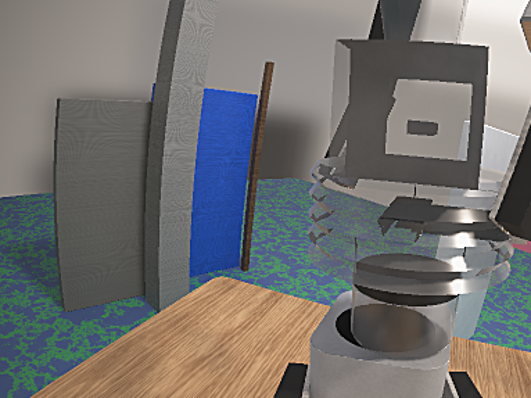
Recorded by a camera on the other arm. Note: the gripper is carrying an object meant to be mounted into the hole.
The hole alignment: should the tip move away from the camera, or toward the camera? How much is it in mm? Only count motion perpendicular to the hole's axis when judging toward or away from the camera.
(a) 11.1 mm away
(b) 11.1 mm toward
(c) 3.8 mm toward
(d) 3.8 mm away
d

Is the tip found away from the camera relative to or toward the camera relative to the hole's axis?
toward

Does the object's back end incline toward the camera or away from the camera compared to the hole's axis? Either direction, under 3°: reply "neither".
neither

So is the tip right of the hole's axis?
yes

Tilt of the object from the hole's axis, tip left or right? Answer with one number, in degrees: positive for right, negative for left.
0

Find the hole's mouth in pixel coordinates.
(385, 325)

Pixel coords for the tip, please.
(401, 333)

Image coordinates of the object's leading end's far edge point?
(402, 312)

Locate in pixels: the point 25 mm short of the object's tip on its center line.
(410, 241)

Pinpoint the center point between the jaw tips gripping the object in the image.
(407, 200)

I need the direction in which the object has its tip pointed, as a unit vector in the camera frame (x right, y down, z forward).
[-0.06, 0.96, 0.26]

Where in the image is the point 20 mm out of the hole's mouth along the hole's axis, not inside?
(392, 255)

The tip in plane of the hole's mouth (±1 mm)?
yes

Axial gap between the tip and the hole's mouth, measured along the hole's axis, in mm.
0.3 mm

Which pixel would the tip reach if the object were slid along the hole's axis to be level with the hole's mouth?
(401, 334)

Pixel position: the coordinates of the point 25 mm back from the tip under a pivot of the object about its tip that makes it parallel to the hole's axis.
(411, 241)

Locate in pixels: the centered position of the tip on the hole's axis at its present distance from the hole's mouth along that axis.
(385, 324)
